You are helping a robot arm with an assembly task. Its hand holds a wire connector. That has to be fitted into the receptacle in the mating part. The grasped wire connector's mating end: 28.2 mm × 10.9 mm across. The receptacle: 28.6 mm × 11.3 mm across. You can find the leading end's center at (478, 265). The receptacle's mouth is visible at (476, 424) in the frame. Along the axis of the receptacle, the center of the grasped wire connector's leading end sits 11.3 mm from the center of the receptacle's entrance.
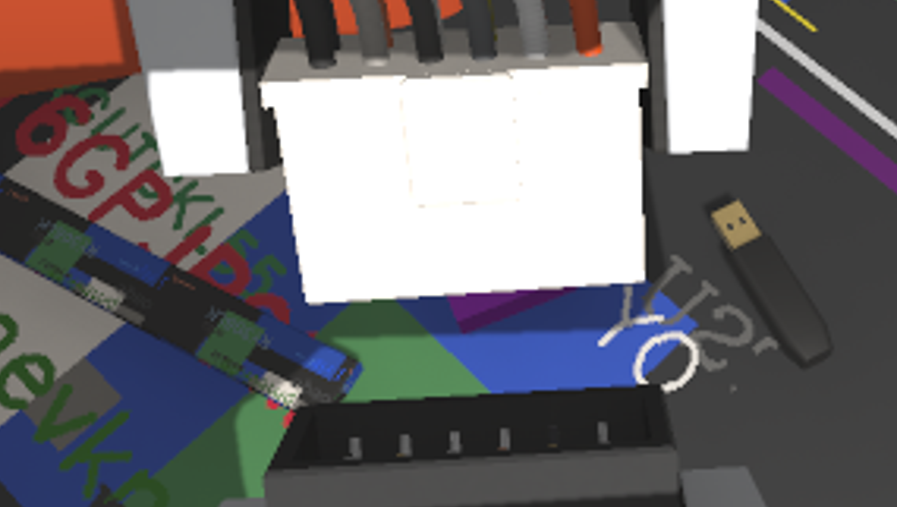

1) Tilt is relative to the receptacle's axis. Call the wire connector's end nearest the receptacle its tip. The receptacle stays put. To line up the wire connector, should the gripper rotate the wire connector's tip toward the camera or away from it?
Rotate the tip 11° toward the camera.
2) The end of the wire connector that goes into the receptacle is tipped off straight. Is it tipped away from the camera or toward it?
away
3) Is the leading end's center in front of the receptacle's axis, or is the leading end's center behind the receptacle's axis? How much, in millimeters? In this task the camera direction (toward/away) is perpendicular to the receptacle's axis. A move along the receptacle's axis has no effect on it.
8.8 mm behind
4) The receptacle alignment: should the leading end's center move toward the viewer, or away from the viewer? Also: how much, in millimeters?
8.8 mm toward
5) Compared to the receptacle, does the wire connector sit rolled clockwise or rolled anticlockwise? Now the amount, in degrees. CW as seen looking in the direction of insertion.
1° anticlockwise
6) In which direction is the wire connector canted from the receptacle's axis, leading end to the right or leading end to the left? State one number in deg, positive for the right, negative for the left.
+1
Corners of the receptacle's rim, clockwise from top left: (314, 410), (643, 390), (651, 439), (291, 462)
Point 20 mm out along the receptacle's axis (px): (458, 190)
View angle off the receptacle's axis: 68°
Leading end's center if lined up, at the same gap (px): (466, 294)
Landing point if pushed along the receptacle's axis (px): (487, 386)
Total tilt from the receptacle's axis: 11°
